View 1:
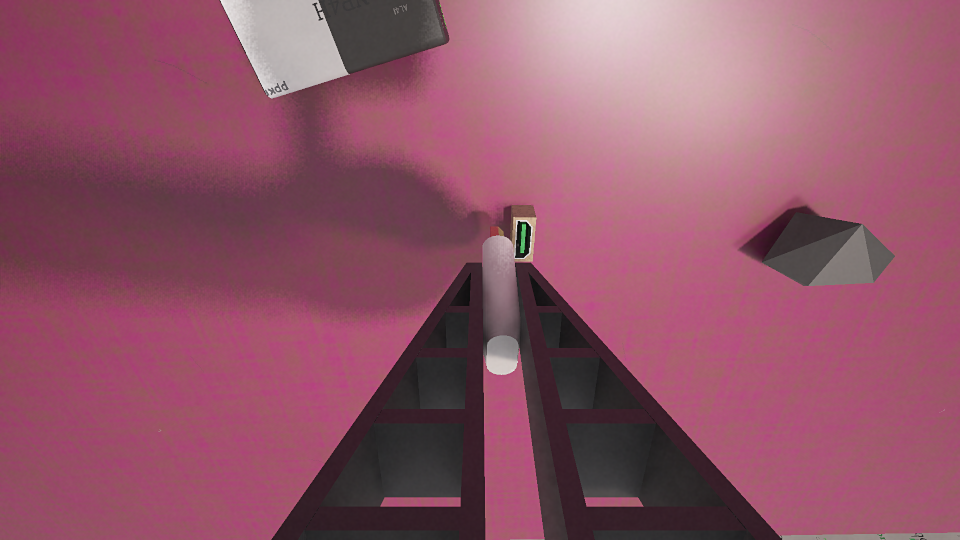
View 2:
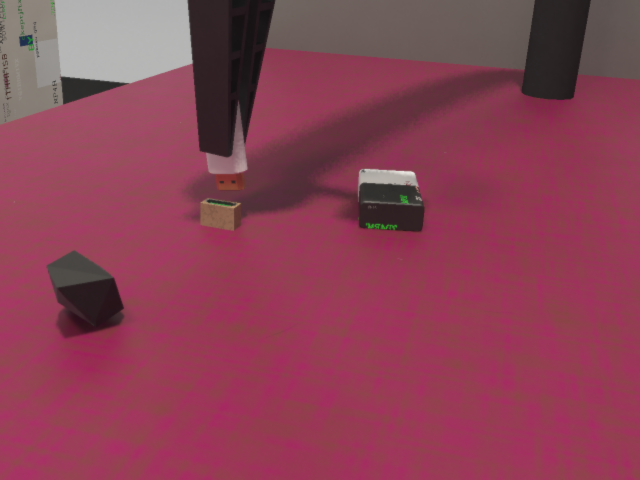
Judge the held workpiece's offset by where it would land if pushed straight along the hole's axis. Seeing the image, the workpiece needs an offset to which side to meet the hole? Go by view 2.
The left
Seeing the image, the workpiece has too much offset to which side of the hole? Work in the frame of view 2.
The right
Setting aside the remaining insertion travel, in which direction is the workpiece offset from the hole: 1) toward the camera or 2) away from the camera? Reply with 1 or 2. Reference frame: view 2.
2
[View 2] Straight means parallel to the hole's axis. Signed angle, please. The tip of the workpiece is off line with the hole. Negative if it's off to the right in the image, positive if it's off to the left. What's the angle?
-8°
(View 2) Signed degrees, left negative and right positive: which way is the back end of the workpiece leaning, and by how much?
-8°
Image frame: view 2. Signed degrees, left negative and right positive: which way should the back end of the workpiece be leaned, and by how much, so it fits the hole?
+8°
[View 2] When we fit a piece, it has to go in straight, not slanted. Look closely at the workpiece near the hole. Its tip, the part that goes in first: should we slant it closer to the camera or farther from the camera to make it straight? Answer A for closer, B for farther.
B
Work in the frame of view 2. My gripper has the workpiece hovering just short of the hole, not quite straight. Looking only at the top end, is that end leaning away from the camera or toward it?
Away from the camera.
